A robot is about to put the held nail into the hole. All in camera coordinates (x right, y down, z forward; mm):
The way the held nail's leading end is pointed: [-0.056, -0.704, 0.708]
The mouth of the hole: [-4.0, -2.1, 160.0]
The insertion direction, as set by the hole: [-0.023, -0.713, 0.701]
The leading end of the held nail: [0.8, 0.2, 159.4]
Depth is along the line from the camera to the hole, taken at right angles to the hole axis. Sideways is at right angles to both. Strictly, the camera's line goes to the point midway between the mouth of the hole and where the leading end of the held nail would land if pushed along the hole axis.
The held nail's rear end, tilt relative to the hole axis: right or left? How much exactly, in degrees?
1.9° right
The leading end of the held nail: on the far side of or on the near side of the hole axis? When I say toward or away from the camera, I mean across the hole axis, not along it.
Far side
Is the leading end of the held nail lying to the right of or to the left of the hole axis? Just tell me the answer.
Right
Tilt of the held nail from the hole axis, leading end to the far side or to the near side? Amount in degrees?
0.6° to the far side
